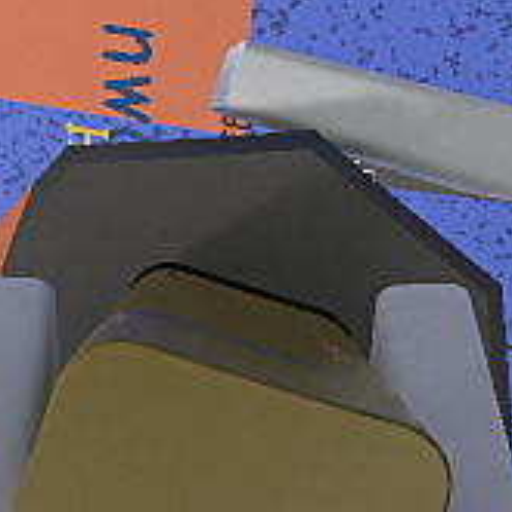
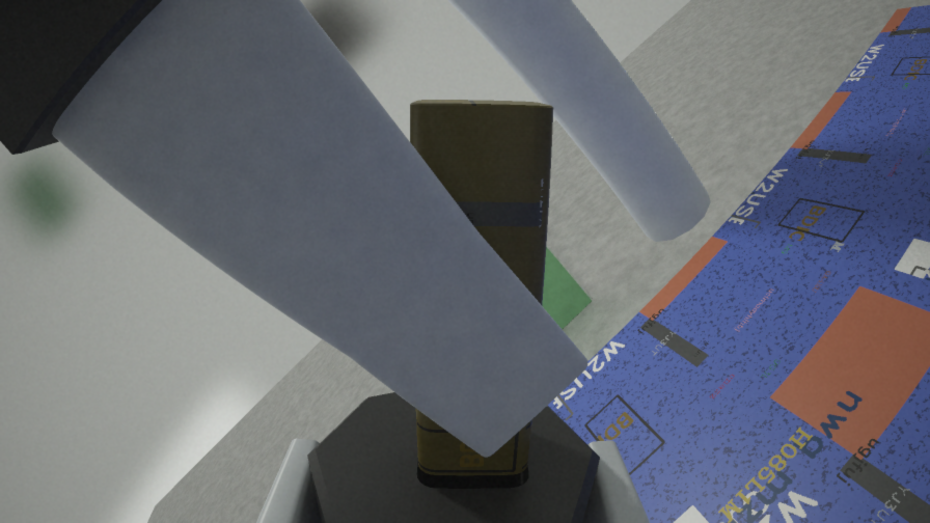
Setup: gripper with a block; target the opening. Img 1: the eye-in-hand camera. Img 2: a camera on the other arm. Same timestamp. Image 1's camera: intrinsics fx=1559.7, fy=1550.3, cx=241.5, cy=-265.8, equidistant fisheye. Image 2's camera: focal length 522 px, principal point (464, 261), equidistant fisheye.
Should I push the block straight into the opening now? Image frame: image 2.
Yes. It's lined up and straight, so push it straight in.
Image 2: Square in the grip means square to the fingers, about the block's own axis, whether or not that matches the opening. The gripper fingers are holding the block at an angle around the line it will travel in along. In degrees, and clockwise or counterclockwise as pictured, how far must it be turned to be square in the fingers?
17.6 degrees, counterclockwise
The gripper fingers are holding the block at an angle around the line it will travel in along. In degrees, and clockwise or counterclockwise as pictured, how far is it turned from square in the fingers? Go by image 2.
17.6 degrees, clockwise
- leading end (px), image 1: (215, 399)
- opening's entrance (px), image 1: (216, 394)
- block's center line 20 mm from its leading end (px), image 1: (214, 437)
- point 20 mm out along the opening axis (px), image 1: (216, 431)
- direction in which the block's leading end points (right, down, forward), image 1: [-0.01, 0.29, 0.96]
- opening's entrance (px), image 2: (472, 452)
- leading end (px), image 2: (472, 441)
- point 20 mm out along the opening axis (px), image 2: (474, 360)
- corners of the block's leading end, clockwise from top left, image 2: (422, 411), (518, 411), (529, 475), (417, 475)
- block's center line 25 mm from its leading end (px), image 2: (475, 320)
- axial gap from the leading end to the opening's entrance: 2.4 mm
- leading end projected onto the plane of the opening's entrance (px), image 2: (471, 451)
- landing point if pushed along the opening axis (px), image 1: (215, 395)
